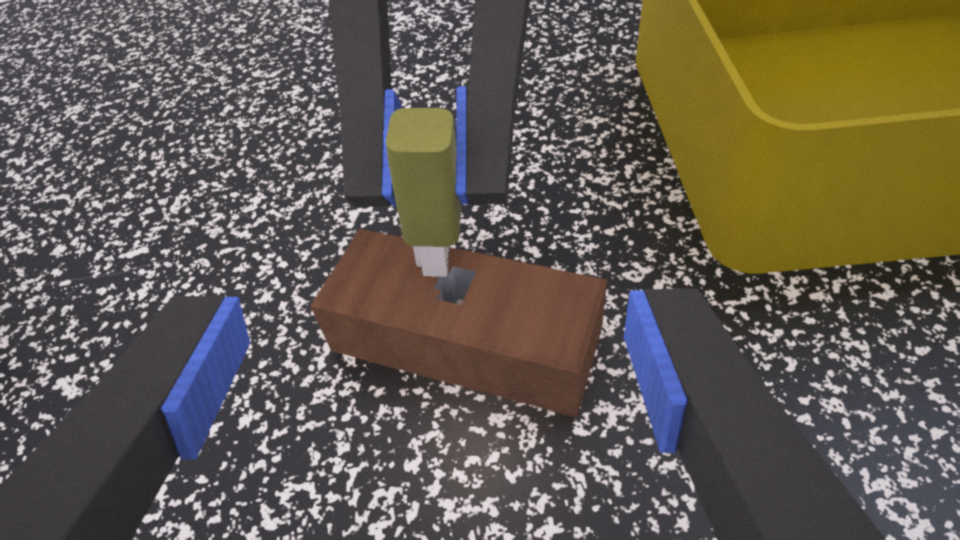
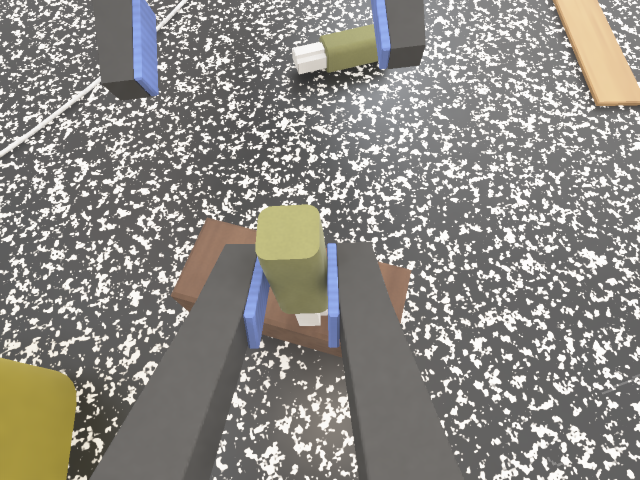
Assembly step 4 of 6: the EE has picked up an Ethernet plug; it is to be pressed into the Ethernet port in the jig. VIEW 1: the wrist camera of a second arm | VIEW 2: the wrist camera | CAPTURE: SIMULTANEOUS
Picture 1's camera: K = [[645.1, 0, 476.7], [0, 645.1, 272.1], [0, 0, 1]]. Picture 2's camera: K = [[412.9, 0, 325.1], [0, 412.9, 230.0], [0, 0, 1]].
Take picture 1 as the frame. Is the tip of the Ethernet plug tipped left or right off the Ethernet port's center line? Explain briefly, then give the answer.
Tip at [436, 260]
30 mm back along its center line: [427, 187]
If it were straight, that would be at [420, 179]
The difference has a component of 5.1 px right
At about 4.08 px/mm, that's 5.1 / 4.08 = 1.2 mm
Its back end leans asin(1.2 / 30) = 2° that way, so its tip points left
So: Left
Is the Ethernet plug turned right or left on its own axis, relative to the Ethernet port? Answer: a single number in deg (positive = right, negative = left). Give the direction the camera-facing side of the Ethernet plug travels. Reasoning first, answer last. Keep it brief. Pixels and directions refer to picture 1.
Across its tip, its midline runs from [421, 259] to [452, 260]
Matched to the Ethernet port, that would run from [422, 256] to [451, 263]
So it's rolled about 16° right
So: 16
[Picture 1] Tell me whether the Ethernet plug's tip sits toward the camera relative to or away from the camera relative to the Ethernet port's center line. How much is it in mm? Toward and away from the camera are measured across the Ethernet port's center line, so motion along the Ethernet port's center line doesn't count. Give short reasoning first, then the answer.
Picture 1: tip at [436, 260], Ethernet port at [456, 285]
Picture 2: tip at [310, 308], Ethernet port at [292, 285]
Let g be the gap along the axis, d the offset away from picture 1's camera, and s the offset to the right in picture 1
s ≈ -4.1 mm
In picture 1 it looks 8.0 mm out along the axis: 0.64 g + 0.77 d + 0.01 s = 8.0
In picture 2 it looks -8.5 mm out along the axis: 0.33 g - 0.94 d + 0.03 s = -8.5
Solving: g = 1.3 mm, d = 9.4 mm
So: 9.4 mm away
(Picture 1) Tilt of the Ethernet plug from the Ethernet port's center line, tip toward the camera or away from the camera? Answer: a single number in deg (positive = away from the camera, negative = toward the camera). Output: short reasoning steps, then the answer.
Tip at [436, 260]
30 mm back along its center line: [427, 187]
If it were straight, that would be at [420, 179]
The difference has a component of 7.9 px toward the camera
At about 2.69 px/mm, that's 7.9 / 2.69 = 2.9 mm
Its back end leans asin(2.9 / 30) = 6° that way, so its tip points away from the camera
So: 6
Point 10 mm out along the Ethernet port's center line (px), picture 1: [452, 261]
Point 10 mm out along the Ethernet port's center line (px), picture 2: [289, 275]
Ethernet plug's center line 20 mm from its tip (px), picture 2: [303, 283]
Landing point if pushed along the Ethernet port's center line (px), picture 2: [310, 309]
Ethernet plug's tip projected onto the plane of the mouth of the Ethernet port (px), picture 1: [437, 263]
